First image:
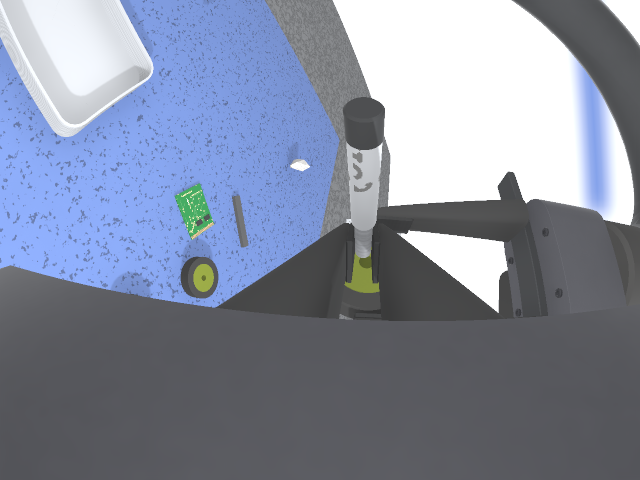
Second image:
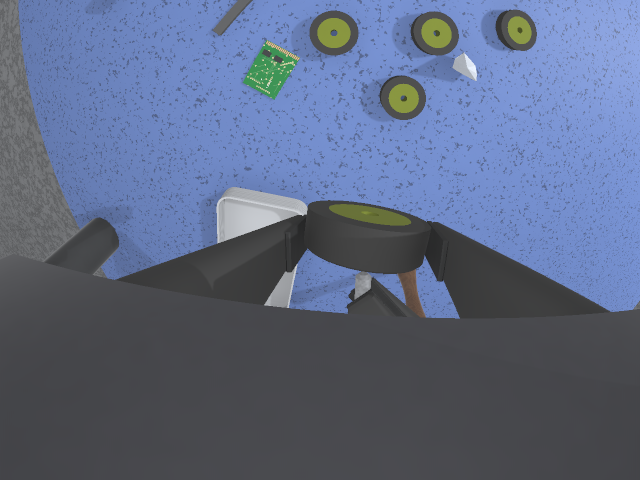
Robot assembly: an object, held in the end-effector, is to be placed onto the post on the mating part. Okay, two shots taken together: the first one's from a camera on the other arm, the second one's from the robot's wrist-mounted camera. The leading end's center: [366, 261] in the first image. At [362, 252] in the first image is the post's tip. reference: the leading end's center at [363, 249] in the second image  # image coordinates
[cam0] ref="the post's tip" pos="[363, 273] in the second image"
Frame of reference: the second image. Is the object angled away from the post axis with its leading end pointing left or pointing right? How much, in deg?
8° left
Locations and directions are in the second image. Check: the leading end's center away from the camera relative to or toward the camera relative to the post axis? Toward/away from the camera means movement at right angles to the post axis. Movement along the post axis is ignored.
Toward
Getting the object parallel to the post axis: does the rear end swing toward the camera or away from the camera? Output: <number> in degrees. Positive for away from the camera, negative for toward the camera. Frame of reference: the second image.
-5
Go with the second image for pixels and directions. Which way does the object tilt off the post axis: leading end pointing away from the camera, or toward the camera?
Toward
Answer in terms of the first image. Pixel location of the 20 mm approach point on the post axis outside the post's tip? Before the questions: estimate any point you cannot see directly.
[362, 268]
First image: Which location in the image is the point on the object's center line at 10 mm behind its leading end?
[363, 271]
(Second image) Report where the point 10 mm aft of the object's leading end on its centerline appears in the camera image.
[368, 224]
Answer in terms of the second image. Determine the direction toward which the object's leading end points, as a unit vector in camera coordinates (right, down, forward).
[-0.13, 0.94, 0.30]
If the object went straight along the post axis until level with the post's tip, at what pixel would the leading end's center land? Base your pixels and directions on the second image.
[362, 275]
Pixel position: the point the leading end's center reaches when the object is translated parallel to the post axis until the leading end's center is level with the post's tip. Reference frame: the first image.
[367, 251]
